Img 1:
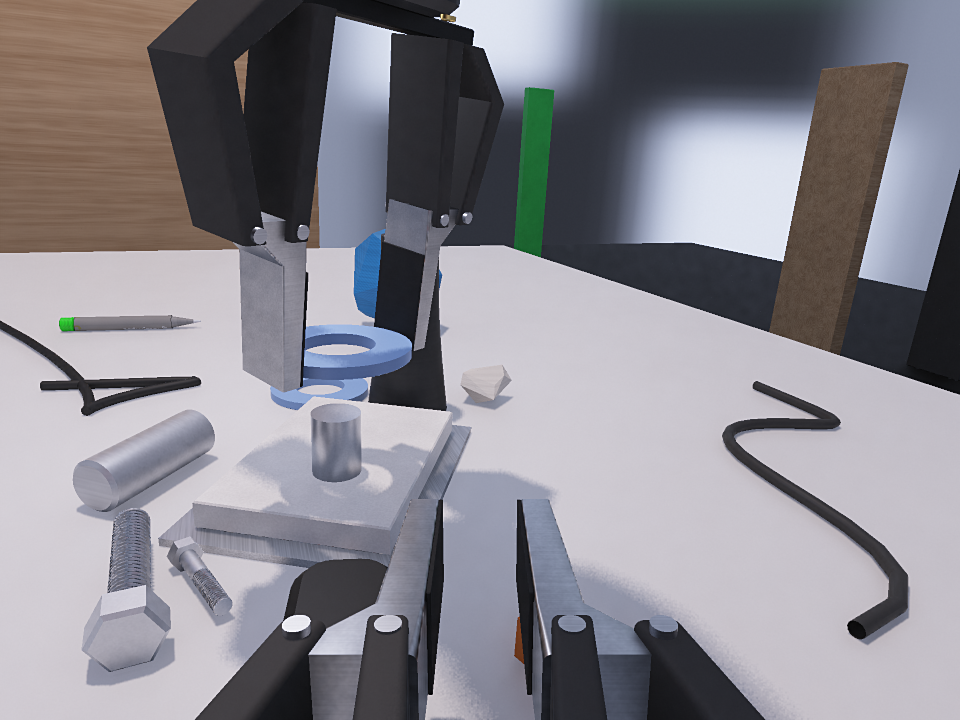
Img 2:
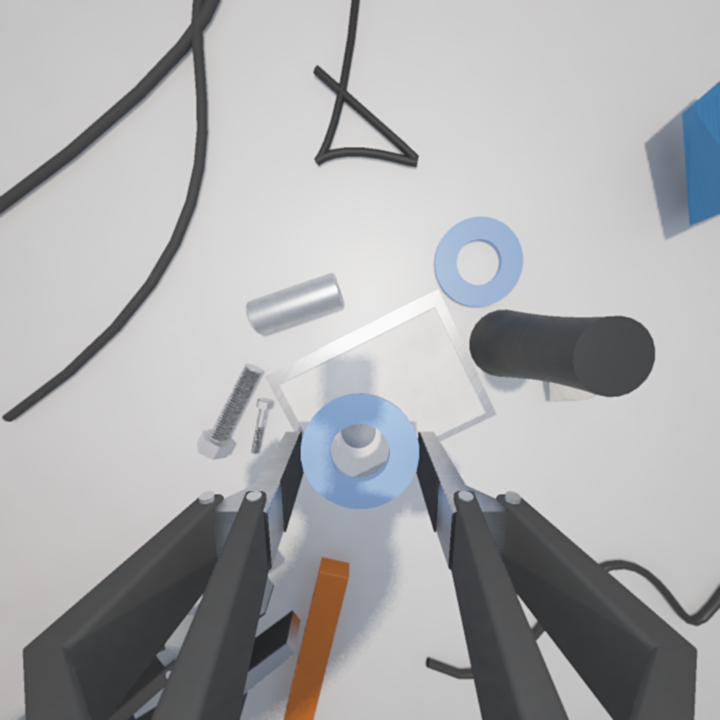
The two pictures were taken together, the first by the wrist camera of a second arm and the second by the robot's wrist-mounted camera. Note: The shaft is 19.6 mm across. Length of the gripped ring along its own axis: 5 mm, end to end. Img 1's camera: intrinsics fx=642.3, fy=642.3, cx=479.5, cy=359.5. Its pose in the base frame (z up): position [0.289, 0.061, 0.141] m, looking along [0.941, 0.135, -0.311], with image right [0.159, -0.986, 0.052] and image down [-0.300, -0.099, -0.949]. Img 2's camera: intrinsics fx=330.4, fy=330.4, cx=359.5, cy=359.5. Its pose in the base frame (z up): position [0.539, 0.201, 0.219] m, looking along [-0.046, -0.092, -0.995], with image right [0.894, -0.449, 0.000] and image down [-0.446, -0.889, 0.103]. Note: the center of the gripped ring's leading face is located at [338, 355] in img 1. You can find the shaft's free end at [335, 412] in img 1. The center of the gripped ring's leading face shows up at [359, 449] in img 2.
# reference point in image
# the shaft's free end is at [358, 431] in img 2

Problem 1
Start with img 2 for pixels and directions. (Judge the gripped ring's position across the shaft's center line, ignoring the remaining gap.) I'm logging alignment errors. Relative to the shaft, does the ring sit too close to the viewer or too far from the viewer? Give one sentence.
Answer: It sits too far from the viewer.

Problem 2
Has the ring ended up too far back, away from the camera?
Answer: Yes

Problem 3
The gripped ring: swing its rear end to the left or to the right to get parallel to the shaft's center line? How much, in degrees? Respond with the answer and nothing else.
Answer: 0°
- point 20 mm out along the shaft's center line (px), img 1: [334, 364]
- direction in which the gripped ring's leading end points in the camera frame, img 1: [-0.05, 0.95, 0.31]
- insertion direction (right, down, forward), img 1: [-0.05, 0.95, 0.31]
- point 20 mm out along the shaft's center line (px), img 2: [358, 444]
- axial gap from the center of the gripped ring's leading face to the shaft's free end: 23.9 mm
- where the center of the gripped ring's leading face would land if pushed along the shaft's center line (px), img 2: [359, 433]
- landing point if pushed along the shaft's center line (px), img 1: [339, 412]

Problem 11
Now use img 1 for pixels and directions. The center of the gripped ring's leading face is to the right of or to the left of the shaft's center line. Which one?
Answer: right

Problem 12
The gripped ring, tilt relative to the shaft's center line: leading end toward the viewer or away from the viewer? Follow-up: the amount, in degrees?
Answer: 0°
